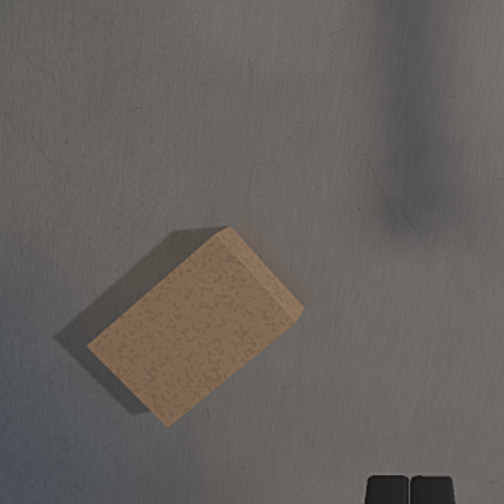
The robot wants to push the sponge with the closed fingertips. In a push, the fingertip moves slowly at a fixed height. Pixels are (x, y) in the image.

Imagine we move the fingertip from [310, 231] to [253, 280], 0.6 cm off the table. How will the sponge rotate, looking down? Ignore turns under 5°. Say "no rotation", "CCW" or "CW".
no rotation
